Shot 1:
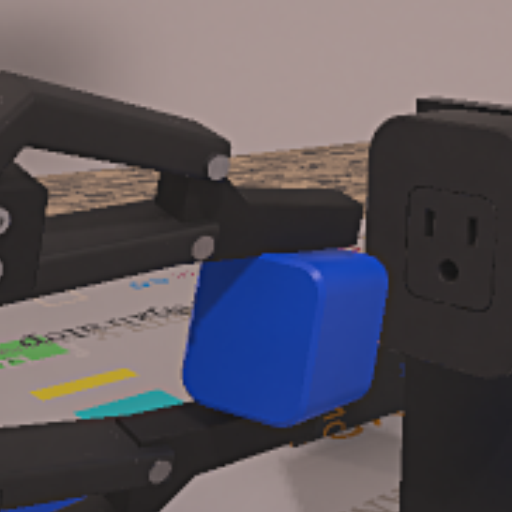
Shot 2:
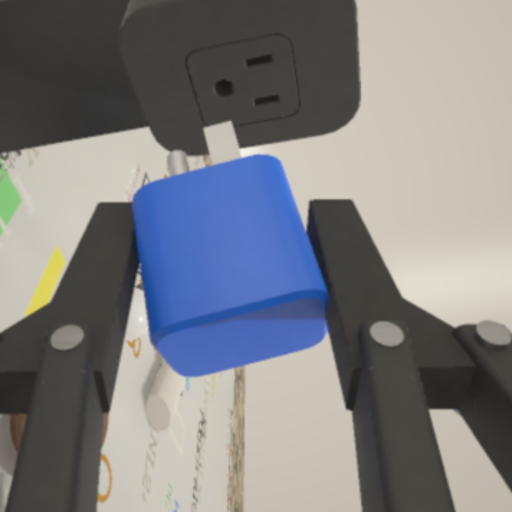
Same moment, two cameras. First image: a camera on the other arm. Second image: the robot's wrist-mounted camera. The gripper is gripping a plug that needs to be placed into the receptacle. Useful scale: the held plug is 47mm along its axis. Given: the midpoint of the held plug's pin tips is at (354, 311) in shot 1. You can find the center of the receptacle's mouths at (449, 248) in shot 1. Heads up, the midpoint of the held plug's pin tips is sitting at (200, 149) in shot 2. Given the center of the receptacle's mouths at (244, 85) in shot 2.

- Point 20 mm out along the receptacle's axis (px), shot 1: (401, 263)
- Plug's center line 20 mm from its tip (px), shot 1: (314, 320)
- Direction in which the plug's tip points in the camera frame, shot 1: [0.36, 0.07, 0.93]
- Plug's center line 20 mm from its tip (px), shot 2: (217, 219)
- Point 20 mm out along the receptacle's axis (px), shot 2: (245, 127)
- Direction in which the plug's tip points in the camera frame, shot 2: [-0.20, -0.79, 0.58]
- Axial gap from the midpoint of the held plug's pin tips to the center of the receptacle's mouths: 31 mm
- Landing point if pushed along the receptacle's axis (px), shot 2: (205, 78)
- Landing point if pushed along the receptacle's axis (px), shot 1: (432, 284)

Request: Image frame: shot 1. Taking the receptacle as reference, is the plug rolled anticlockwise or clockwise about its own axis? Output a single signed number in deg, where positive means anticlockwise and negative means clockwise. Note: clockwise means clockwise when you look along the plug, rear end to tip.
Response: -2.6

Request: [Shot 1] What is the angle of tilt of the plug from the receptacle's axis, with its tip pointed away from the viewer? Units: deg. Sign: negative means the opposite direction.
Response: +15.8

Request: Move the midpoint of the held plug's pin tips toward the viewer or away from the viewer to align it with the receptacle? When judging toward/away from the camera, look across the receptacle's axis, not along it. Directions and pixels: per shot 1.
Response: Toward

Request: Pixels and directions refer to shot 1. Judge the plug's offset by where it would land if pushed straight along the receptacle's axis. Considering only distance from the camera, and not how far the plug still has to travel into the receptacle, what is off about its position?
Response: It is too far from the camera

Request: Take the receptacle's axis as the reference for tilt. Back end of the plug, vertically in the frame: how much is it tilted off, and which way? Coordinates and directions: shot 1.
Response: 3.4°, up

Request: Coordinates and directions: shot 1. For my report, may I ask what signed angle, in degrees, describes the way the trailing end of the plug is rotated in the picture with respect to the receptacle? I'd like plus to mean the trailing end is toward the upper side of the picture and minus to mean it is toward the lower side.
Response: +3.4°
